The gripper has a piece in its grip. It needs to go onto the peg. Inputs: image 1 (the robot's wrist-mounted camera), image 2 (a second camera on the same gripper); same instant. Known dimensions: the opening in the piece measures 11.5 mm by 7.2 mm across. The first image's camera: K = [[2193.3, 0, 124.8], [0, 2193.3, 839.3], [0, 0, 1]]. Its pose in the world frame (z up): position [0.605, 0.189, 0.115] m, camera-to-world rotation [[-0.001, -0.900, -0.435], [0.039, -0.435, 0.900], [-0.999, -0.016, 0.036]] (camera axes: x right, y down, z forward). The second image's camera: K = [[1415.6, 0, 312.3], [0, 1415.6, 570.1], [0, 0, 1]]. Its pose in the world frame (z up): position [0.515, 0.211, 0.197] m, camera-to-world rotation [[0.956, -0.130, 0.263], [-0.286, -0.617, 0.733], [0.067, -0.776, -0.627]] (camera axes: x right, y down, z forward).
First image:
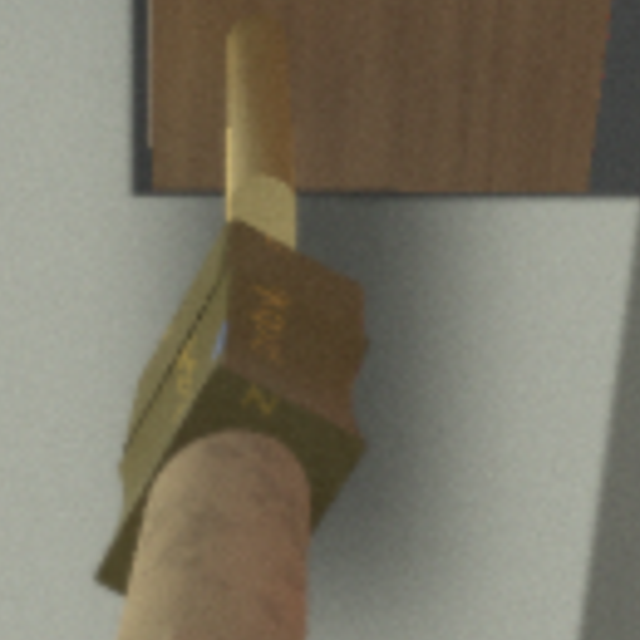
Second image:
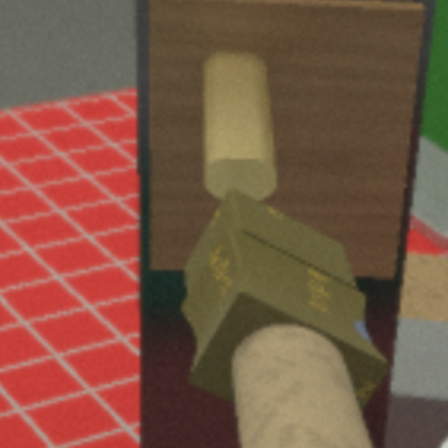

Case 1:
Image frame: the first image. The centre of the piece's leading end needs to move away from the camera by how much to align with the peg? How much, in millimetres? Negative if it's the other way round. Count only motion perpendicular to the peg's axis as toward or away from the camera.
+2.6
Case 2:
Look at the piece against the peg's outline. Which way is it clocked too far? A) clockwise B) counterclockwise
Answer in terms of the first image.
A
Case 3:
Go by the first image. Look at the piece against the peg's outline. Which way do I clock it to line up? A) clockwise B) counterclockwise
B
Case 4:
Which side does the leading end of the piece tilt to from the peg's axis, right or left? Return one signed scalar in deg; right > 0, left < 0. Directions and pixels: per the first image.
+3
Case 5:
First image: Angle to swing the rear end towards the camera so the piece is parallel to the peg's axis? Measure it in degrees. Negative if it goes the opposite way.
-3
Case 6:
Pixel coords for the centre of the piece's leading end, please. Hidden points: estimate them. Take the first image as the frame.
[249, 338]
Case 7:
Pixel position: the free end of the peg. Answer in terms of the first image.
[261, 230]
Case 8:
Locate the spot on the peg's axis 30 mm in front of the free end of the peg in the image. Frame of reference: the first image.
[265, 377]
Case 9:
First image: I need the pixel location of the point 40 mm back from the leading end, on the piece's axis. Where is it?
[220, 566]
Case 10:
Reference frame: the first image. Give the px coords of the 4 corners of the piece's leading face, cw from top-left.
[230, 213], [369, 287], [267, 455], [133, 386]
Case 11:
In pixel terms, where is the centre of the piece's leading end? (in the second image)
[264, 258]
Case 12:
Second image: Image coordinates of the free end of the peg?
[240, 179]
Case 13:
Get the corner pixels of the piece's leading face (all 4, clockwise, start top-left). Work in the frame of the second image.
[230, 185], [345, 245], [295, 326], [182, 270]
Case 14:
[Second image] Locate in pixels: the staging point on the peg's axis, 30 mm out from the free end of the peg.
[245, 274]
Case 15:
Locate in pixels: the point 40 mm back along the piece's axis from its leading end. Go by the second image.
[297, 407]
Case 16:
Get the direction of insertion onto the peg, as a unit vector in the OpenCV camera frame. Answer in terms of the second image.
[-0.06, -0.63, 0.77]
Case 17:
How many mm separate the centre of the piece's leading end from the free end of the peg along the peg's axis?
27.8 mm
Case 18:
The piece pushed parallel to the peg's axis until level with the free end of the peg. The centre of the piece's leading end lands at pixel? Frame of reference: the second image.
[258, 171]
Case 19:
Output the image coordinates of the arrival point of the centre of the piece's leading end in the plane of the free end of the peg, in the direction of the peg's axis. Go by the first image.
[247, 204]
